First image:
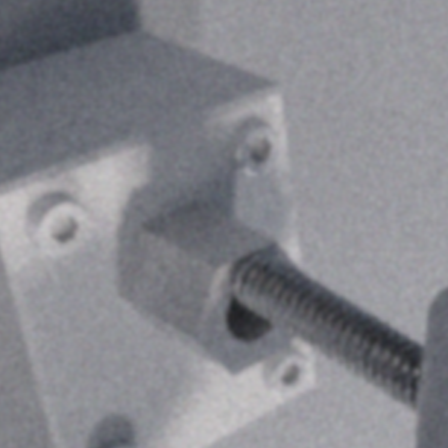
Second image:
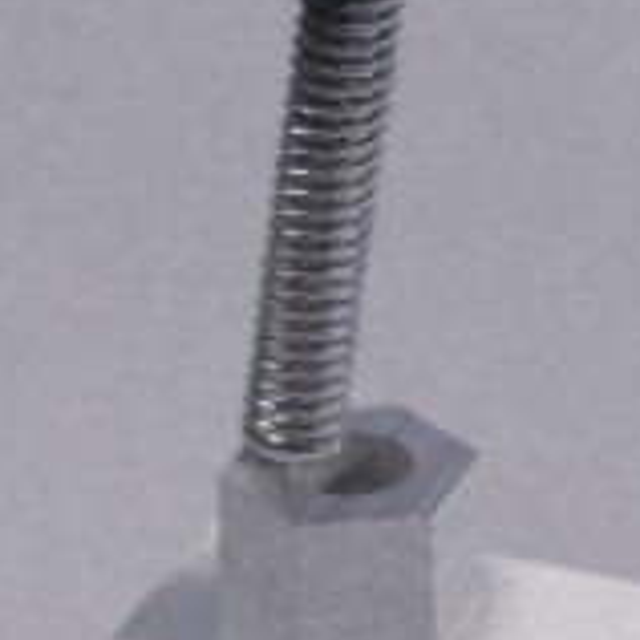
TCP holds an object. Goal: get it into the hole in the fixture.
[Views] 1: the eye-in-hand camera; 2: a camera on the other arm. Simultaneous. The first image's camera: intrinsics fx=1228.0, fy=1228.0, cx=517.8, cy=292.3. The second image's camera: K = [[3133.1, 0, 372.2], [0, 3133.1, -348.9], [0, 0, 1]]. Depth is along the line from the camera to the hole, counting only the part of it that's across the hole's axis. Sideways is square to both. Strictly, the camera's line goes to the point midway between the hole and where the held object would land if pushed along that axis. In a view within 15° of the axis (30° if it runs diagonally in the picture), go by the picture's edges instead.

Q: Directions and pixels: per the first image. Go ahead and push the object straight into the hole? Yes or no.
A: No. Tilt the object's back end 2° toward the top of the picture and 8° to the near side, pivoting on its leading end. Move the object 2.8 mm toward the bottom of the picture and 2.6 mm to the far side. Then guide it straight in.
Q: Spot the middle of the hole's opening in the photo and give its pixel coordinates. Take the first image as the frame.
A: (255, 309)
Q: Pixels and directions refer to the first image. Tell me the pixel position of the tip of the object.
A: (256, 278)
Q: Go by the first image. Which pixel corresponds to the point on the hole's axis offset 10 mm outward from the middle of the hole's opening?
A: (317, 344)
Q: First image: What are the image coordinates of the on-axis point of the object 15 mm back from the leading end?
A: (362, 343)
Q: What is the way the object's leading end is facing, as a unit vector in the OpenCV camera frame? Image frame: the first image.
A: [-0.78, -0.42, 0.46]
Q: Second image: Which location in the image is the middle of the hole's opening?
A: (350, 463)
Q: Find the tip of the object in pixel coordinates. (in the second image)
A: (290, 440)
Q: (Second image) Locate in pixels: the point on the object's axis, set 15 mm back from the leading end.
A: (324, 194)
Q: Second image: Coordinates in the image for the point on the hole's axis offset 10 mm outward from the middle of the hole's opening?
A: (348, 298)
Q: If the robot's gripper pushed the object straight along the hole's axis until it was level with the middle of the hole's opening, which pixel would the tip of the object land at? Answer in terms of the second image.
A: (290, 448)
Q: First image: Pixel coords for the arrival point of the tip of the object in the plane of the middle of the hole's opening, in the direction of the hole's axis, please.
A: (252, 276)
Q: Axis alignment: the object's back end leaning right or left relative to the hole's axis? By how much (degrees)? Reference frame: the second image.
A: 8° right
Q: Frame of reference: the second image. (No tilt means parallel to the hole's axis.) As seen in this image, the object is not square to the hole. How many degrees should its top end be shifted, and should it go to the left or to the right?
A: 8 degrees, to the left
